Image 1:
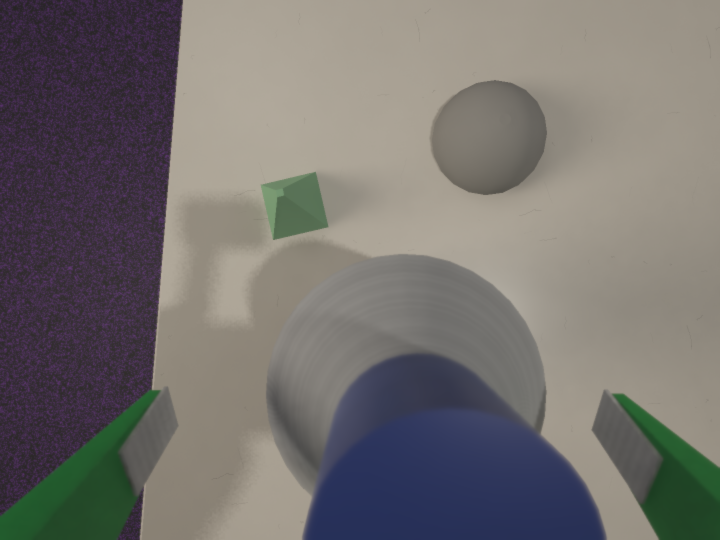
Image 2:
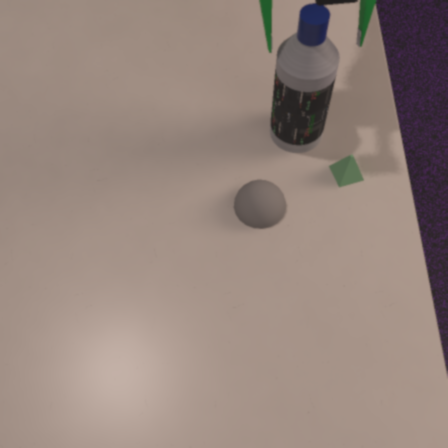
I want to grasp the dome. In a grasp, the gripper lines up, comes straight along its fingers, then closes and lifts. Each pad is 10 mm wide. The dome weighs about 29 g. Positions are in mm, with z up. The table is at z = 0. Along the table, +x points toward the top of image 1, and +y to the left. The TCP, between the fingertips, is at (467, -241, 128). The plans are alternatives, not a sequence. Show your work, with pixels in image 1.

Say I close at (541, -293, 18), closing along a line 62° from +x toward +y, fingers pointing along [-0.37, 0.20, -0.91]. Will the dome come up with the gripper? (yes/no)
Open fingertips: (407, 134) and (564, 215)
Their height above the table: 18 mm
Way in: clear.
The fingers overlap it by 10 mm from their tips.
They meet a corner or a slope.
That's too steep for friction to hold.
Answer: no

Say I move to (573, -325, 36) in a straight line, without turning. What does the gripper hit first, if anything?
Path of the gripper's tip: (382, 407) to (570, 89)
Height above the table: 128 mm to 36 mm
After 37 mm, a finger hits the bottle at (275, 344).
Answer: The bottle
